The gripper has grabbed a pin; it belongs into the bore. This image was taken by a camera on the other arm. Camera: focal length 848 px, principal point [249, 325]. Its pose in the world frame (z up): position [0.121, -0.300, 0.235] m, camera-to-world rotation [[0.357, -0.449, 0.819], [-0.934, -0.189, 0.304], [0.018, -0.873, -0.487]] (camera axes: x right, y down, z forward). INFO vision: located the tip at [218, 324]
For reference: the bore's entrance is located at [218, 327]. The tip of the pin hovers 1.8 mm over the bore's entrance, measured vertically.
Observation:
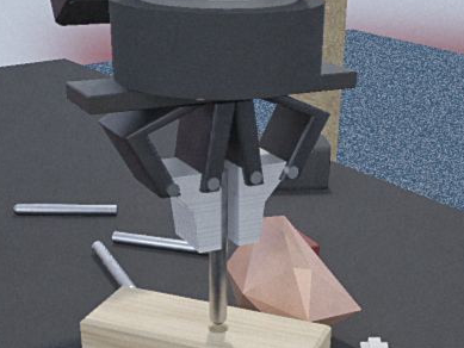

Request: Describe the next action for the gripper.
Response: It's lined up and straight, so push it straight in.
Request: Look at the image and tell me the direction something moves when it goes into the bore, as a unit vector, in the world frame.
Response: [0.00, 0.00, -1.00]
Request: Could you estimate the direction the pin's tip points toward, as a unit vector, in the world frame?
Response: [-0.02, -0.01, -1.00]
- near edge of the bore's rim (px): [218, 332]
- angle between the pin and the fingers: 0°
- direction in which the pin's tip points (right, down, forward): [-0.02, 0.88, 0.47]
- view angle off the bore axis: 61°
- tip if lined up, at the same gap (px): [218, 324]
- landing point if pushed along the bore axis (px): [218, 327]
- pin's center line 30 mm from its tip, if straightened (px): [218, 254]
